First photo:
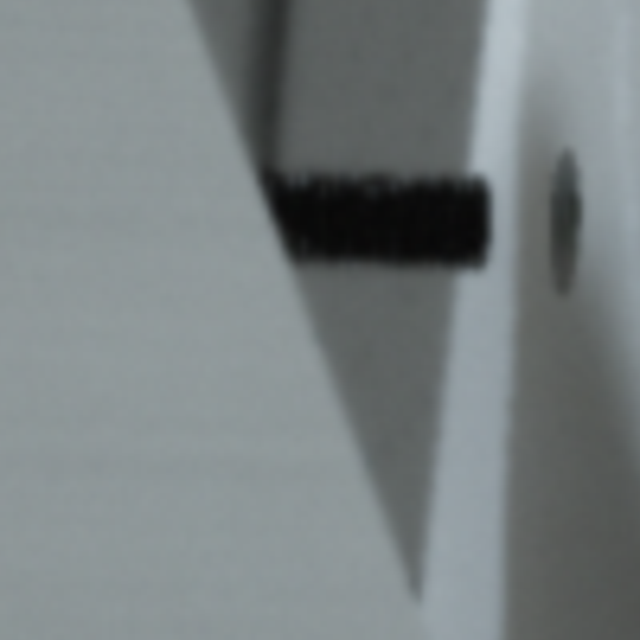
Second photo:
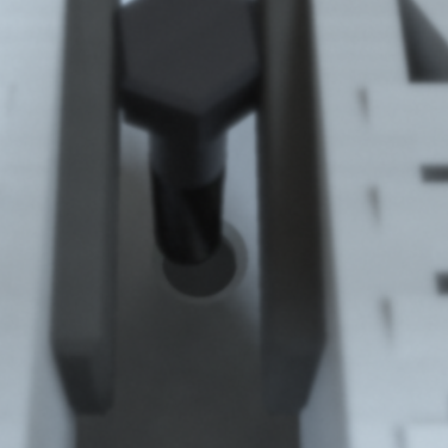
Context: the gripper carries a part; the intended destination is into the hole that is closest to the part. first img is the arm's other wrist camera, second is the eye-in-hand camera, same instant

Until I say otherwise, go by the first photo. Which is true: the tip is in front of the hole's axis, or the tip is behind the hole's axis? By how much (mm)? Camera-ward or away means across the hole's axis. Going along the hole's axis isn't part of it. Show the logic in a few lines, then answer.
The first photo: tip at [484, 223], hole at [564, 221]
The second photo: tip at [187, 235], hole at [199, 257]
Let g be the gap along the axis, d the offset away from the first photo's camera, and s the offset downward in the first photo
s ≈ 0.2 mm
In the first photo it looks 3.1 mm out along the axis: 0.98 g + 0.21 d = 3.1
In the second photo it looks -0.7 mm across the axis (right is positive): -0.91 d - 0.41 s = -0.7
Solving: g = 3.0 mm, d = 0.7 mm
Answer: 0.7 mm behind
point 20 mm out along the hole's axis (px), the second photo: [207, 97]
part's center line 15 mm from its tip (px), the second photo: [187, 114]
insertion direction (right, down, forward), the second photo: [-0.01, 0.46, 0.89]
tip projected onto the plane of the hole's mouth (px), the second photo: [187, 255]
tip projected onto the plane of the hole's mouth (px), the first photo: [560, 226]

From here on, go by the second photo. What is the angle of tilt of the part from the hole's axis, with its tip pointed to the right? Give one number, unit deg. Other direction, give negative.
1

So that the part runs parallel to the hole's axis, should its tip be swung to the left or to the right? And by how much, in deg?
1 degree left
